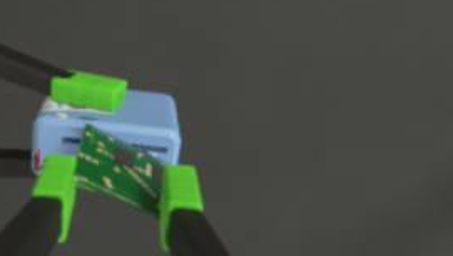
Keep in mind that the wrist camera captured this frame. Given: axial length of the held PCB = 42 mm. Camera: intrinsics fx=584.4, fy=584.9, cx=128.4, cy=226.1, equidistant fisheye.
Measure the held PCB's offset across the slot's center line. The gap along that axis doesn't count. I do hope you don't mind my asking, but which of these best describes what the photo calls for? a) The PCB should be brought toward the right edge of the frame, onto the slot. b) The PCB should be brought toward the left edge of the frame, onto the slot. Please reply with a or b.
b

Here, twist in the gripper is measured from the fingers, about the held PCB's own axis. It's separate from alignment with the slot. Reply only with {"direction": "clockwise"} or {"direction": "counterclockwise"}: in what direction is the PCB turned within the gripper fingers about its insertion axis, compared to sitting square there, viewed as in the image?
{"direction": "clockwise"}

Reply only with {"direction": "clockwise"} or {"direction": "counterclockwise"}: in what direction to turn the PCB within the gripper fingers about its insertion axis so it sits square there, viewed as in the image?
{"direction": "counterclockwise"}

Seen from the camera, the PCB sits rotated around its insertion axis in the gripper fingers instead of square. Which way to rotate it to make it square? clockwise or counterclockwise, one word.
counterclockwise

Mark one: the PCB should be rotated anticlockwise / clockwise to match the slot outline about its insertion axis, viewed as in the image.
anticlockwise
